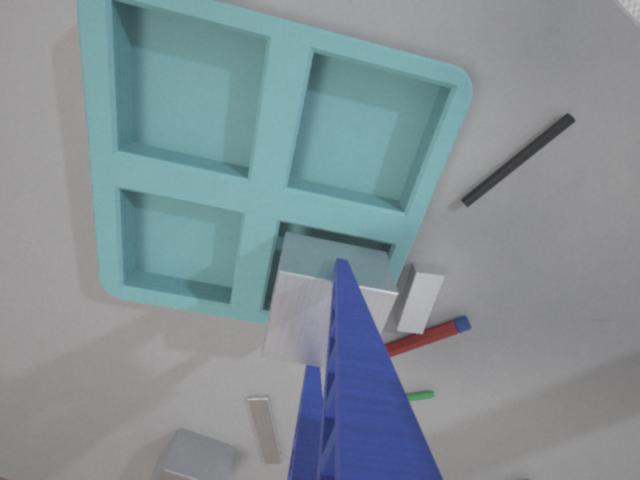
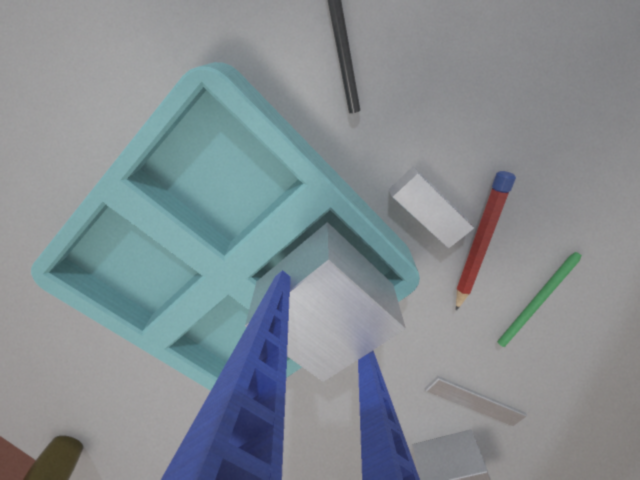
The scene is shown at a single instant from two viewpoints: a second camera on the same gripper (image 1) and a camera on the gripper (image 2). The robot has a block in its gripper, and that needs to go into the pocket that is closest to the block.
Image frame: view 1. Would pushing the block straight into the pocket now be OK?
Yes. It's lined up and straight, so guide it straight in.
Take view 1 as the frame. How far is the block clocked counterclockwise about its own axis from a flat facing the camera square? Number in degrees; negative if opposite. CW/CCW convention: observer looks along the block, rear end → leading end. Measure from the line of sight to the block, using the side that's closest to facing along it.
-14
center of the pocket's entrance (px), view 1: (323, 280)
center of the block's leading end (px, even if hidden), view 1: (324, 282)
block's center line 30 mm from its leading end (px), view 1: (325, 324)
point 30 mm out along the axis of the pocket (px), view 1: (324, 321)
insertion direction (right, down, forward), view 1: [0.00, -0.49, 0.87]
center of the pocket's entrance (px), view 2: (327, 280)
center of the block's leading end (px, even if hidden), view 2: (325, 282)
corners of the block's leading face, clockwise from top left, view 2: (257, 281), (327, 223), (391, 284), (323, 332)
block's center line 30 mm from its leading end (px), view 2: (325, 324)
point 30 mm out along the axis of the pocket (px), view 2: (328, 321)
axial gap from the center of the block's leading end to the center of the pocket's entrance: 4 mm
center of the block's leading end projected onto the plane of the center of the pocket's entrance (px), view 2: (324, 278)
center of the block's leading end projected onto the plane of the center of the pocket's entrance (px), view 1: (324, 277)
